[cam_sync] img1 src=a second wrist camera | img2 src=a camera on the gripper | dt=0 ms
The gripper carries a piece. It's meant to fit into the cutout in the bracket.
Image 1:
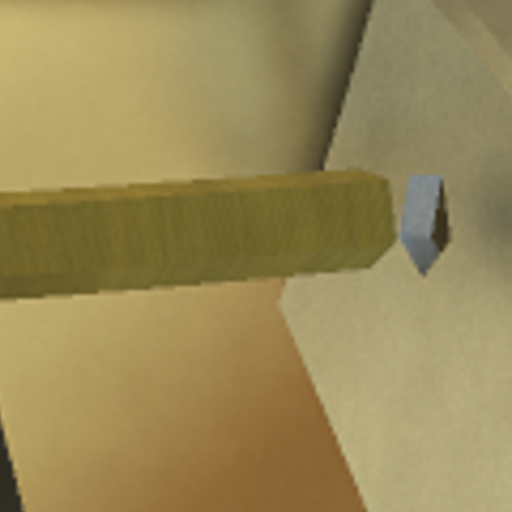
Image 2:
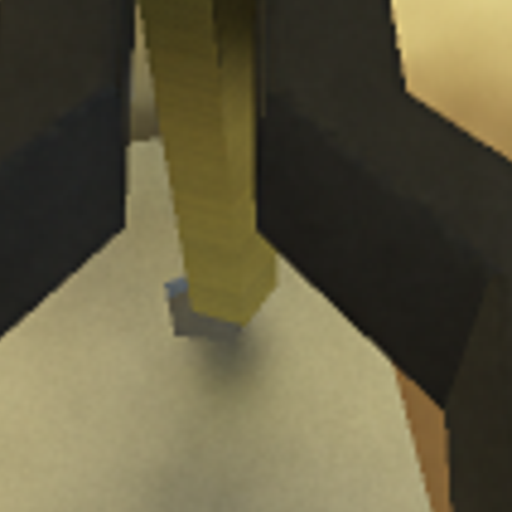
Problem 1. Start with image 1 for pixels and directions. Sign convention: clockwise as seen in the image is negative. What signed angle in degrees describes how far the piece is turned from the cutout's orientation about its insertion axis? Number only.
-11
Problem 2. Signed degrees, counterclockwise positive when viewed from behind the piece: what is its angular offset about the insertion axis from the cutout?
-11
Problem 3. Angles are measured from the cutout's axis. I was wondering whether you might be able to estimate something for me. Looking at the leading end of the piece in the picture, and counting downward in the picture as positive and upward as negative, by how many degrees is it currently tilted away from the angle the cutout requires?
-5°
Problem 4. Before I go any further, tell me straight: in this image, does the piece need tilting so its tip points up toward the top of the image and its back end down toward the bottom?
No
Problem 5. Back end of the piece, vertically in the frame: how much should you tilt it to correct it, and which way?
5°, up
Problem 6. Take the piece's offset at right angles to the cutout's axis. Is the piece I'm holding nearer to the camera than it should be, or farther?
It's nearer than it should be.
